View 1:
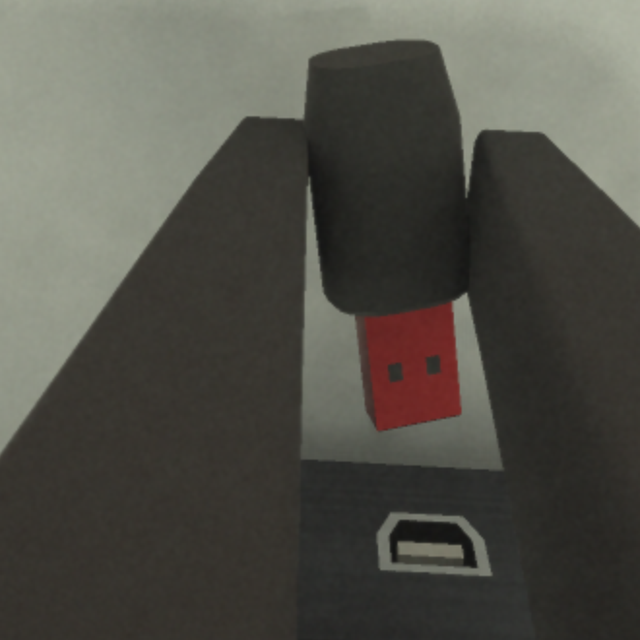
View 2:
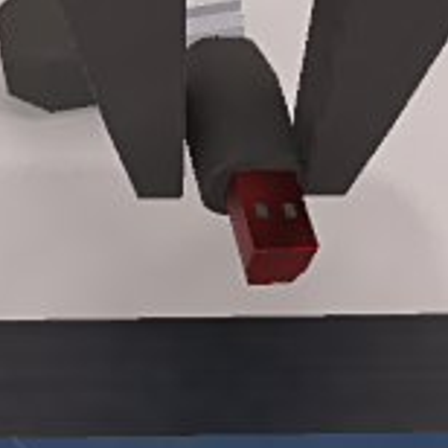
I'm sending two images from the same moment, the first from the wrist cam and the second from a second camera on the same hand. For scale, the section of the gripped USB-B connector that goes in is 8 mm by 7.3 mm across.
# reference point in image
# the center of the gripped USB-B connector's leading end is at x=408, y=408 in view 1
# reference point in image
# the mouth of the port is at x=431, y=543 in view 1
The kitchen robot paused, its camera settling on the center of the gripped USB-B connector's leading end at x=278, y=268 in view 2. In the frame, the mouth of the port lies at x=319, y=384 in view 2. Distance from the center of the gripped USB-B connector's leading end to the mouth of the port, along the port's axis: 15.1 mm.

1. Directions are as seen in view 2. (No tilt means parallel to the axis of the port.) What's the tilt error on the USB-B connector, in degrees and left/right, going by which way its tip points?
10.2° right
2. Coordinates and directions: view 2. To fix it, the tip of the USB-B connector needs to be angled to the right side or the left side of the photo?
It needs to be angled to the left side.
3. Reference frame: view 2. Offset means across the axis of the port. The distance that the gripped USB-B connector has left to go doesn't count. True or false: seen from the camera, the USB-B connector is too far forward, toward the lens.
True
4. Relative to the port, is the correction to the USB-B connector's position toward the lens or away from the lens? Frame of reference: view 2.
Away from the lens
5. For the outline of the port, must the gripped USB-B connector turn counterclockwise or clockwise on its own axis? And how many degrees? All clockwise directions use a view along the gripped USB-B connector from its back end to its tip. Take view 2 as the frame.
12.0° clockwise
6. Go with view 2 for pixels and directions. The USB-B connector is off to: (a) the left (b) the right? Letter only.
a
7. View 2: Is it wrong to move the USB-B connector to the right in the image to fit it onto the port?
No
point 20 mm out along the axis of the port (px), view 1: x=451, y=361
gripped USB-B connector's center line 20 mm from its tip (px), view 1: x=388, y=206
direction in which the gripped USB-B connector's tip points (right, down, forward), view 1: [0.13, 0.92, 0.36]
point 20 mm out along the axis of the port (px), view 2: x=305, y=233
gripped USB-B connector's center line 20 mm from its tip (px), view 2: x=240, y=139
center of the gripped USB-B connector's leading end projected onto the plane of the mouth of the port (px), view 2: x=287, y=383
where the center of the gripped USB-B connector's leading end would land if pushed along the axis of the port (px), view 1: x=395, y=542
